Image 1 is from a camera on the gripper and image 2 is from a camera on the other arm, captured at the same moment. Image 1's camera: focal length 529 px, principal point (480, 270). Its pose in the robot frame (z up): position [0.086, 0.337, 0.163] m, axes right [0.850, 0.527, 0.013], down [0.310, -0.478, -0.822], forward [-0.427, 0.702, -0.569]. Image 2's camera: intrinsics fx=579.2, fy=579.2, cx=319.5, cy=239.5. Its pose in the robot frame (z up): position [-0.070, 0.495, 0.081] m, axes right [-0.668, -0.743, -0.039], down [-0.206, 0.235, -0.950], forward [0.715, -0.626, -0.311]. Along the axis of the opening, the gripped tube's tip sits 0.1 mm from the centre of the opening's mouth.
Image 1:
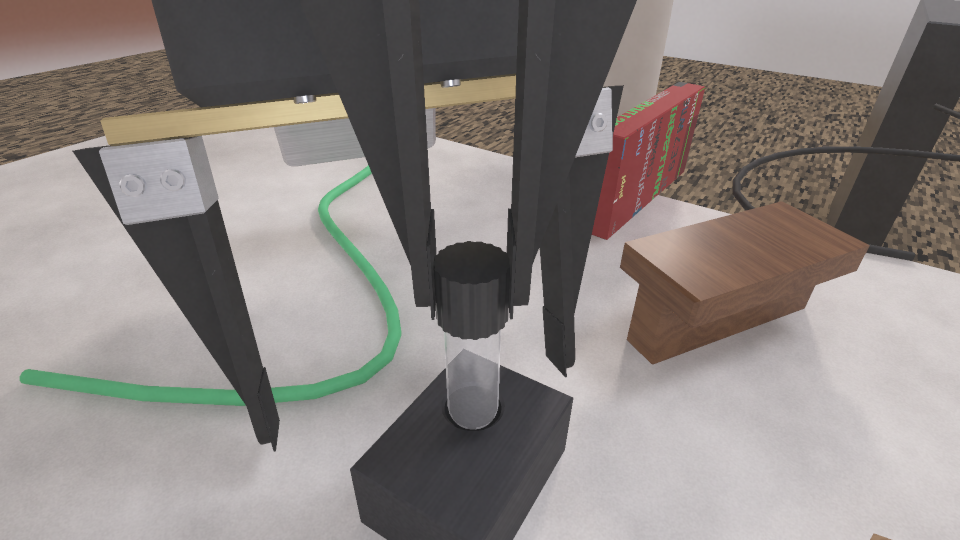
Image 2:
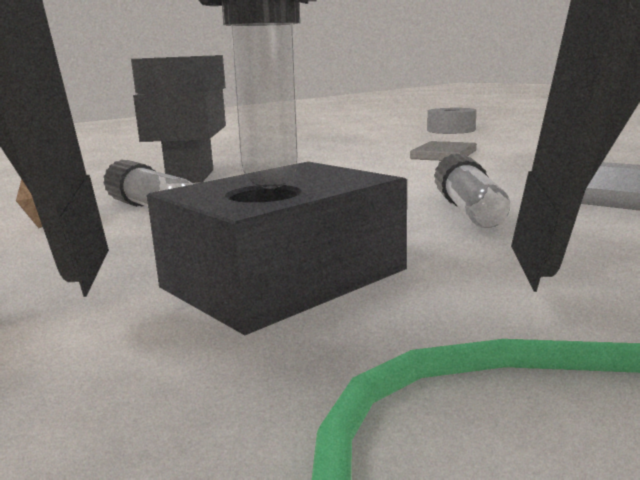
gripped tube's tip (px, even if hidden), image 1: (473, 419)
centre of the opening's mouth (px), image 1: (473, 405)
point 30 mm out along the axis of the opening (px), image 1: (473, 320)
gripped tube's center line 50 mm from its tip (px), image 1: (471, 263)
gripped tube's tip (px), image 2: (270, 187)
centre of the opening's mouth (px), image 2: (263, 193)
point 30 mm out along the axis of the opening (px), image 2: (253, 53)
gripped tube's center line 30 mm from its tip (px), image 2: (263, 52)
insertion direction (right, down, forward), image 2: [0.04, 0.95, 0.31]
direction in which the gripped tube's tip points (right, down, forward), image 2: [0.03, 0.95, 0.31]
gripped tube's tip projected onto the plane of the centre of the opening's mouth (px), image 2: (270, 188)
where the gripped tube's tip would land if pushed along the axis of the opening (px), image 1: (473, 419)
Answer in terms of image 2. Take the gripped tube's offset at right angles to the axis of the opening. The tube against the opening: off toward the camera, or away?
away
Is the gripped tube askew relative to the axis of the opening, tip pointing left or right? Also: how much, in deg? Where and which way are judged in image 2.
left, 1 deg
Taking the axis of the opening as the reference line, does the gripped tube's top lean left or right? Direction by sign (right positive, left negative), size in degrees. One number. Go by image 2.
1
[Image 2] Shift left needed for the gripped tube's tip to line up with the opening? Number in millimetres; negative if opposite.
2
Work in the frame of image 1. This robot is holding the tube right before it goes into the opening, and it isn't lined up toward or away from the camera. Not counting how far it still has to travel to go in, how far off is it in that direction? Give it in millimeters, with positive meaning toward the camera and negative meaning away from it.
+5 mm
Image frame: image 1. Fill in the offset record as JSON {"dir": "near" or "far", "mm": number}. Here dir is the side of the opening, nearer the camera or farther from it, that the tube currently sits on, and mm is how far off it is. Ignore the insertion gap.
{"dir": "near", "mm": 5}
